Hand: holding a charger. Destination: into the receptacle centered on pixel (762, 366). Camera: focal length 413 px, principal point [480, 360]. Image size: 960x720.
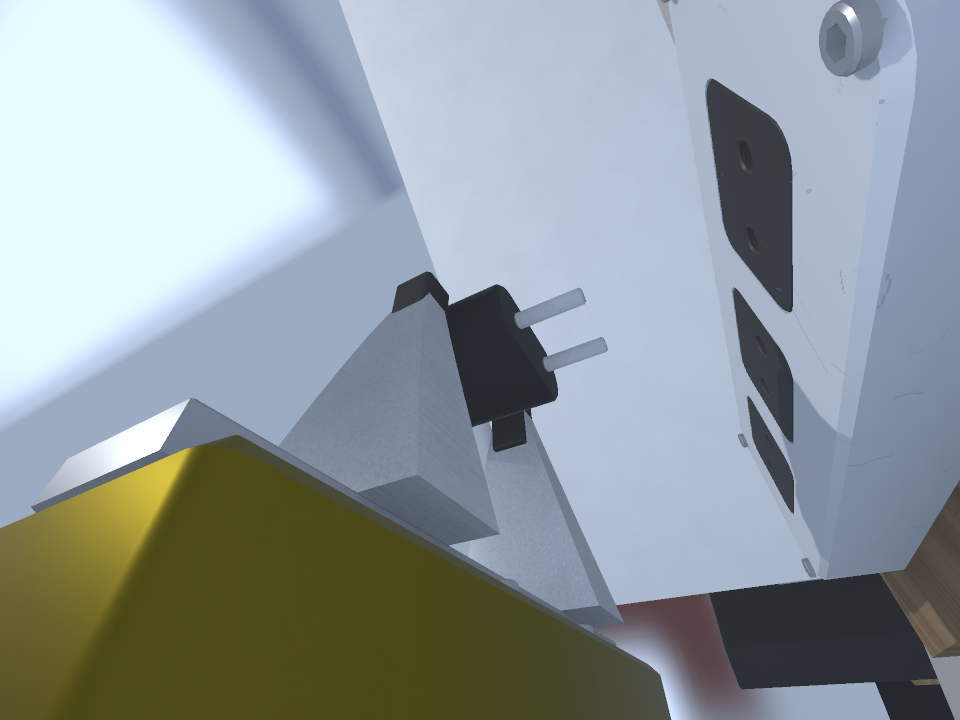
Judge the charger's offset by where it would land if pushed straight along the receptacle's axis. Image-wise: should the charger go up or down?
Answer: Down
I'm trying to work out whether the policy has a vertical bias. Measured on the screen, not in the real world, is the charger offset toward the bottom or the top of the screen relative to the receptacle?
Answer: Top
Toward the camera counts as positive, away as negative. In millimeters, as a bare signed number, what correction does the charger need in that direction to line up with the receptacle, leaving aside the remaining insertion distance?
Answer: -24.6
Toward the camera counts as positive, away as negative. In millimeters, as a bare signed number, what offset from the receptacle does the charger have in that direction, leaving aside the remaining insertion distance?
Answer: 24.6
